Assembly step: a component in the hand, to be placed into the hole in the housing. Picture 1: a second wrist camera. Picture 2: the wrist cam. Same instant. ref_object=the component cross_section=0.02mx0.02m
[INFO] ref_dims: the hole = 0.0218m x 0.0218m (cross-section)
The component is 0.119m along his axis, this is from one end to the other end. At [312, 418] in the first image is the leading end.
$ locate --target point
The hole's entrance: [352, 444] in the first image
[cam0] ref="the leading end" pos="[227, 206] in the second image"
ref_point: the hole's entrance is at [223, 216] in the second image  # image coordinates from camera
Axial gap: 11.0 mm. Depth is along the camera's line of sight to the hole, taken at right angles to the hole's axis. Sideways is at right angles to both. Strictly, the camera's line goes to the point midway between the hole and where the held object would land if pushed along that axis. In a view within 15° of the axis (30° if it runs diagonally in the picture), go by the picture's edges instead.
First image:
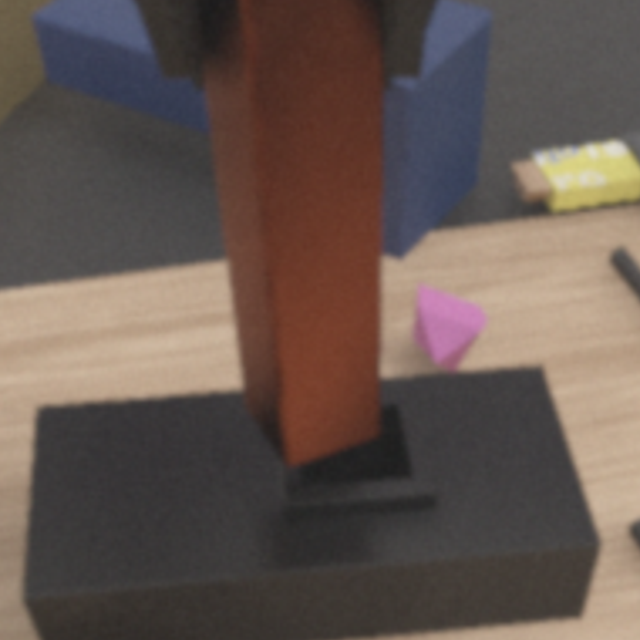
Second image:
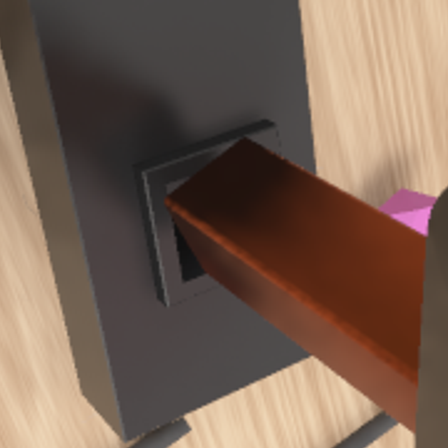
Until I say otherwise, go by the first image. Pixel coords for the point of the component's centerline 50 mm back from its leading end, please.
[295, 146]
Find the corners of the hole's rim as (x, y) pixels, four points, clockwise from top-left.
[292, 412], [398, 404], [414, 478], [302, 487]
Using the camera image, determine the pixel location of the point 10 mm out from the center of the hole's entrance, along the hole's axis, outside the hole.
[351, 403]
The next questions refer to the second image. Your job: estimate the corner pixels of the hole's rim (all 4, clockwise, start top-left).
[165, 184], [263, 149], [275, 246], [182, 283]
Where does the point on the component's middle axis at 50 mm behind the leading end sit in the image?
[393, 316]
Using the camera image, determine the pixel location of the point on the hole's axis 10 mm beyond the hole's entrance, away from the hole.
[249, 234]
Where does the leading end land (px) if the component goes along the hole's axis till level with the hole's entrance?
[198, 187]
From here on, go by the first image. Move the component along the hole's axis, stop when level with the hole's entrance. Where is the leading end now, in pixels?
[314, 462]
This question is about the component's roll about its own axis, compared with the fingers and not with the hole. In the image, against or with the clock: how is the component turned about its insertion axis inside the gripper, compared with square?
against the clock
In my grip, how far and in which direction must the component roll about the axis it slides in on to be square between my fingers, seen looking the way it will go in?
27° clockwise
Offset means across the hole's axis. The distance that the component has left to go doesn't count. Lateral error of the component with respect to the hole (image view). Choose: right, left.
Left
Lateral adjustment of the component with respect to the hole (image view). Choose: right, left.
Right
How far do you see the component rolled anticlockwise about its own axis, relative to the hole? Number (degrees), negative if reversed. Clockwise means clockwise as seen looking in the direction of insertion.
20
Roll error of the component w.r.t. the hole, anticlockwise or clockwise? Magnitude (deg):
Anticlockwise, 20°
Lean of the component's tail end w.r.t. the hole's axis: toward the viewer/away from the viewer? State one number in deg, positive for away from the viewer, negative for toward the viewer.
0
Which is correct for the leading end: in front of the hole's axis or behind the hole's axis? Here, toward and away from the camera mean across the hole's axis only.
In front
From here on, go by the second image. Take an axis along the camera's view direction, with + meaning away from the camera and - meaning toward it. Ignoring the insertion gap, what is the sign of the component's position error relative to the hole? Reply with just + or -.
-
